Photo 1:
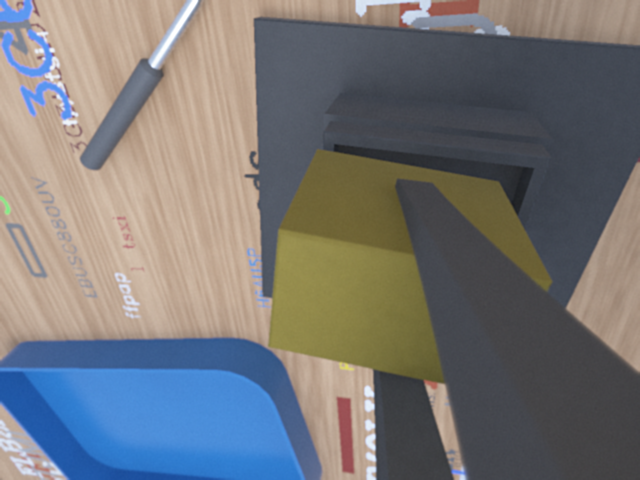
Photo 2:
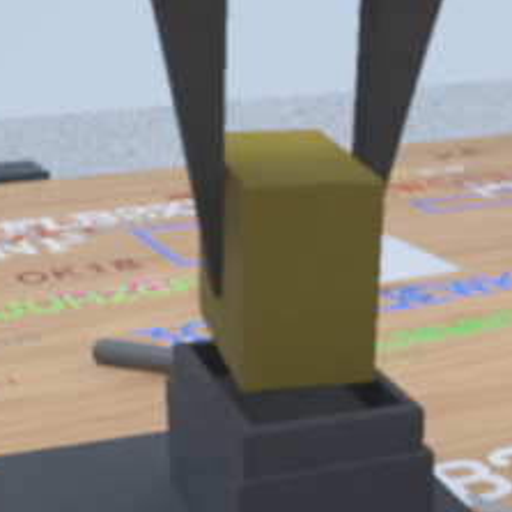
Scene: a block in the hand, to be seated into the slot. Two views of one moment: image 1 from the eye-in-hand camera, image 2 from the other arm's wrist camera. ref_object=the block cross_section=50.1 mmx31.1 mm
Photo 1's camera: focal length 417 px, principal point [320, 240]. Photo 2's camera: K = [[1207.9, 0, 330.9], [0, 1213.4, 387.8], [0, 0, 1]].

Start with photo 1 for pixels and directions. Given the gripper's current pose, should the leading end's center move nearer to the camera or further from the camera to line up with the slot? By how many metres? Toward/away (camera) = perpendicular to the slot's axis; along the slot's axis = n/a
further, 0.0012 m
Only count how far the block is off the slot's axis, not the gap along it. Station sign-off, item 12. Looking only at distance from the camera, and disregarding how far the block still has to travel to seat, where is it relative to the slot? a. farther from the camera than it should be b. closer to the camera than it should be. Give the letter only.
b
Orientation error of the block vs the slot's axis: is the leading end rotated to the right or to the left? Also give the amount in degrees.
left, 3°
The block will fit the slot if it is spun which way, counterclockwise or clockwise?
counterclockwise
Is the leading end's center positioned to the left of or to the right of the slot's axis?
left
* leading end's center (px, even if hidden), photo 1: [394, 213]
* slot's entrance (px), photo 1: [419, 212]
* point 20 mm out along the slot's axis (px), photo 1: [418, 247]
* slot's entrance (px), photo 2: [290, 372]
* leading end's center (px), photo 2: [281, 346]
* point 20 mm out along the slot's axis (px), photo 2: [289, 292]
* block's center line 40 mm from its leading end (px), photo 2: [285, 184]
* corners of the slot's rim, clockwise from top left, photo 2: [187, 344], [320, 328], [405, 404], [252, 426]
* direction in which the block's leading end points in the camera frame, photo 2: [-0.04, 0.91, 0.42]
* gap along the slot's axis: 0.0040 m
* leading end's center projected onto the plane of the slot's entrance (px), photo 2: [281, 362]
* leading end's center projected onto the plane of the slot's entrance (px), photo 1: [394, 207]
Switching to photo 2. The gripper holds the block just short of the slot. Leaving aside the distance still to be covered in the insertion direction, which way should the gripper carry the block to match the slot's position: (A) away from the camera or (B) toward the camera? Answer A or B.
B
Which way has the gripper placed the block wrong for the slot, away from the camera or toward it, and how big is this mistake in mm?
Away from the camera, 7.2 mm.
